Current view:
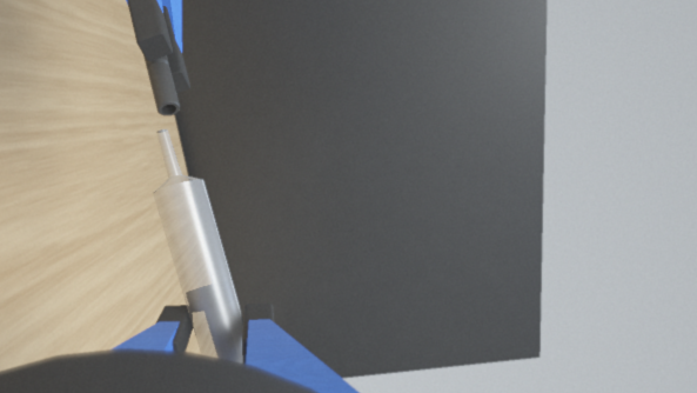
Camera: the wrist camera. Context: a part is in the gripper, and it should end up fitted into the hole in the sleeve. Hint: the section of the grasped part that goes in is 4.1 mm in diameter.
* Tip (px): (161, 131)
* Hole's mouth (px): (168, 109)
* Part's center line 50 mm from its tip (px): (210, 296)
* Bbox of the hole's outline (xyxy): [161, 104, 176, 114]
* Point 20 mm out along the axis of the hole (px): (183, 166)
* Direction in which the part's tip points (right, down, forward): [-0.26, -0.95, -0.14]
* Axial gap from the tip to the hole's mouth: 10.2 mm
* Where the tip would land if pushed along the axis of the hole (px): (154, 101)
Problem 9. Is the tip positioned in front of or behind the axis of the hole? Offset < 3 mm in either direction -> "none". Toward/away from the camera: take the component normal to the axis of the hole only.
In front
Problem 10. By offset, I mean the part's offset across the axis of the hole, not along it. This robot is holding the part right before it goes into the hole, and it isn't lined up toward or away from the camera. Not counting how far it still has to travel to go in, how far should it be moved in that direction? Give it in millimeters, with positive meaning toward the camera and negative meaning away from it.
-5.0 mm
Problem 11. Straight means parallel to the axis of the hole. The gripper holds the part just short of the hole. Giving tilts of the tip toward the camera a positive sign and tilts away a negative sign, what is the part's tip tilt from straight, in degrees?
+22°
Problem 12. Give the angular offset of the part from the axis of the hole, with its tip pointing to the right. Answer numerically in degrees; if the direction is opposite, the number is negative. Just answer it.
-2
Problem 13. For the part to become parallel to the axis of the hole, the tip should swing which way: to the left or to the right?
Right
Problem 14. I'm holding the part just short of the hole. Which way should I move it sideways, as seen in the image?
Right.
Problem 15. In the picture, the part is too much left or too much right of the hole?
Too much left
